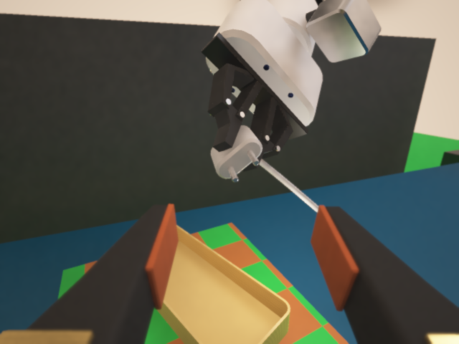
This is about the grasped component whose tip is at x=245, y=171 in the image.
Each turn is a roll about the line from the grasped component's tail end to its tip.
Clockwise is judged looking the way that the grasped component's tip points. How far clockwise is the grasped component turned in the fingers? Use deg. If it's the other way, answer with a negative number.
-6.9

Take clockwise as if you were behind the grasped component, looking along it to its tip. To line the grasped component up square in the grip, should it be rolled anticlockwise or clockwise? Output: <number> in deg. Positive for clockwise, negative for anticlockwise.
+6.9
